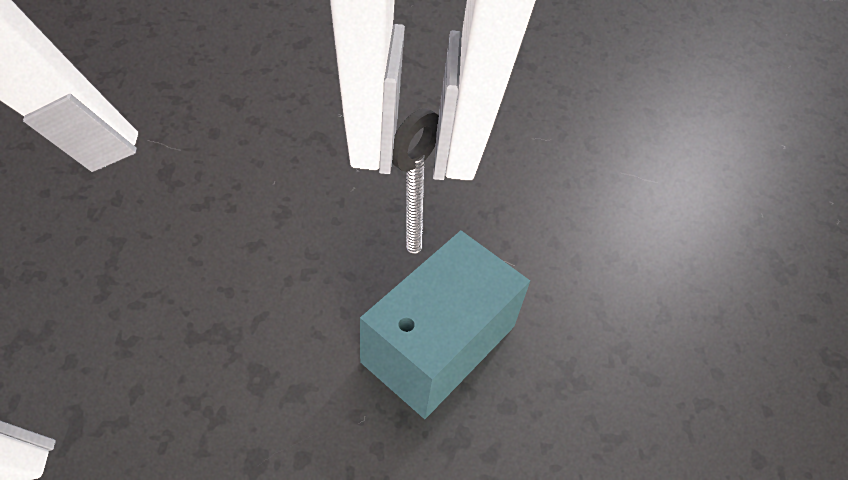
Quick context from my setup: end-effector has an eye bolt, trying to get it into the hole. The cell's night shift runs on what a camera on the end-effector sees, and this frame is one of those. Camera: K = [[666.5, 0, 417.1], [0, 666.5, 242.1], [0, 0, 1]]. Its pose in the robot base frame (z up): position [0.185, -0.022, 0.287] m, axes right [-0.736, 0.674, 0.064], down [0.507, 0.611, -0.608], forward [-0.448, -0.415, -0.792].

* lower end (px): (414, 247)
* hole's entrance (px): (406, 324)
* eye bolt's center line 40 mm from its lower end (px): (415, 132)
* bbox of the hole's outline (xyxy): [398, 317, 414, 331]
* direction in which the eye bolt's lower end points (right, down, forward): [-0.01, 0.60, 0.80]
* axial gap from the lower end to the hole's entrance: 45.7 mm
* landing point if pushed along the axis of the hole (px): (405, 336)
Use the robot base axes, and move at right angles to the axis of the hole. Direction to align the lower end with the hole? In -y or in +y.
-y
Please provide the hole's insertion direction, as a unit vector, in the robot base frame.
[0.00, 0.00, -1.00]
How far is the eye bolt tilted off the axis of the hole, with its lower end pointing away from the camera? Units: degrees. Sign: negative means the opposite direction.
1
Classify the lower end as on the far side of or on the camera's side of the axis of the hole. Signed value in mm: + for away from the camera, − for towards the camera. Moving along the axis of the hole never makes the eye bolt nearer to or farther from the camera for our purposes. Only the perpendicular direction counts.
-4.4
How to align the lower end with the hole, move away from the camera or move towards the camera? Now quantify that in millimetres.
away, 4.4 mm
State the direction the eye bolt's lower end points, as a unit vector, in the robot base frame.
[-0.04, 0.03, -1.00]
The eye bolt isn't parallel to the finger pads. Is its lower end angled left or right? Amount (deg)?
right, 4°
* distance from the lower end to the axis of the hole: 4.4 mm
